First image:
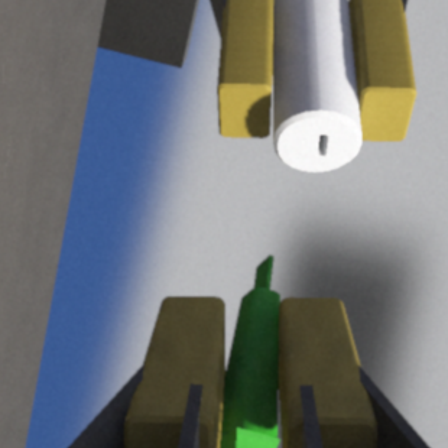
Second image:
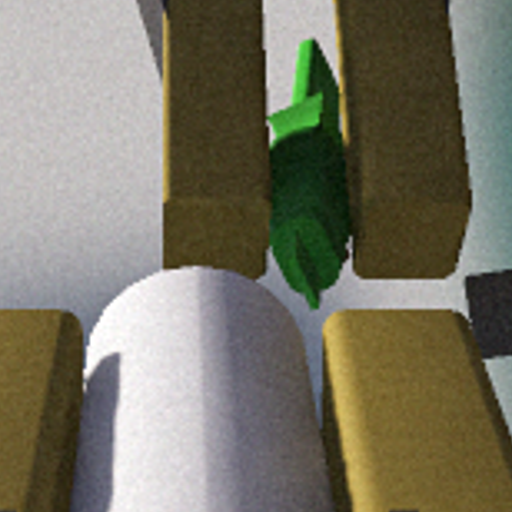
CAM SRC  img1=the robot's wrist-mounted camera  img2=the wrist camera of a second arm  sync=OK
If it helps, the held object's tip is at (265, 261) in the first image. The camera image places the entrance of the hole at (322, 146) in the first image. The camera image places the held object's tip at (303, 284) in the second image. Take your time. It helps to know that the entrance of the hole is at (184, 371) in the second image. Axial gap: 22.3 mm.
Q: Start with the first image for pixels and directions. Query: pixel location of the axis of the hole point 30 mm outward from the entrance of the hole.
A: (331, 297)

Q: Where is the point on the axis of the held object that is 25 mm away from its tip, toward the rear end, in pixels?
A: (246, 413)

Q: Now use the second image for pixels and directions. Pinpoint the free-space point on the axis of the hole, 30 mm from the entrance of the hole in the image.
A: (181, 224)

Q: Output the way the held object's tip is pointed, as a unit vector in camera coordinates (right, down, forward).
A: [-0.08, 0.26, -0.96]

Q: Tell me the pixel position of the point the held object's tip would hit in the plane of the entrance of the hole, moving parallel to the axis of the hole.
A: (326, 403)

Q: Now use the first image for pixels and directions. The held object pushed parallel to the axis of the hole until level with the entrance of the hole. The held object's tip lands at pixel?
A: (265, 154)

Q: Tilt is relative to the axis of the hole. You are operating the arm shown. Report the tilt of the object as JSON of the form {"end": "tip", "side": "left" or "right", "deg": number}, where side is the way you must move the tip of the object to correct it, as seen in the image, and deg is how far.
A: {"end": "tip", "side": "left", "deg": 6}

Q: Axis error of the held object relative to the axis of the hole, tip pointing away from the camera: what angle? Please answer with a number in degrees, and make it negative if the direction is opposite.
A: -1

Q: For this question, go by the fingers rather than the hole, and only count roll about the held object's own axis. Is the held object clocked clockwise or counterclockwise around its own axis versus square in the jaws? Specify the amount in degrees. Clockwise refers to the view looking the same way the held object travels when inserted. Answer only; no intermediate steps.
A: clockwise, 26 deg

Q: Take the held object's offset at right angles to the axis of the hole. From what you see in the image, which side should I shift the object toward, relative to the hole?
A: The right

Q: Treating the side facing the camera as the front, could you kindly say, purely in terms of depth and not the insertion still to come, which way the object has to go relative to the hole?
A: Toward the front

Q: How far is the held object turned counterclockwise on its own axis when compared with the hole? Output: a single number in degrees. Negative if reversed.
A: -26

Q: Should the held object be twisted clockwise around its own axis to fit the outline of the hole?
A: no
